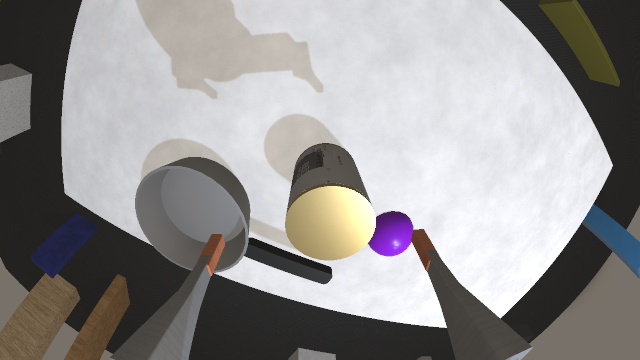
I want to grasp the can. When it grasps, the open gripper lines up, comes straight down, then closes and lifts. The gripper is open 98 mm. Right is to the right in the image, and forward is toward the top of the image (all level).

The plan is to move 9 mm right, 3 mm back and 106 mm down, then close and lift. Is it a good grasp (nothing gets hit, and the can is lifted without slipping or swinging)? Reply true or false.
false
